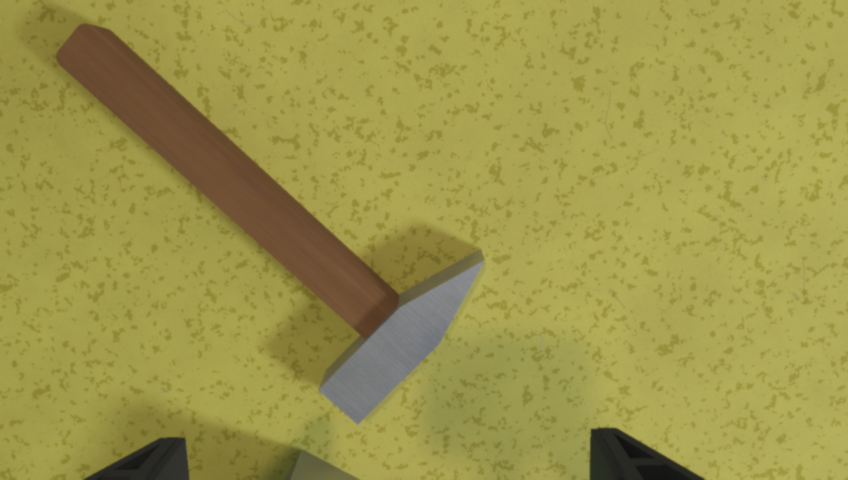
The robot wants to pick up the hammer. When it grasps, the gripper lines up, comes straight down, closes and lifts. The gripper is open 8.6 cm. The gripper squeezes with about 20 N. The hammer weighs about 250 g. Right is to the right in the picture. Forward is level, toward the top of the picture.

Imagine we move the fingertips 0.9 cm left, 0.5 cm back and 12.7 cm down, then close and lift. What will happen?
It's held firmly, and lifts cleanly.
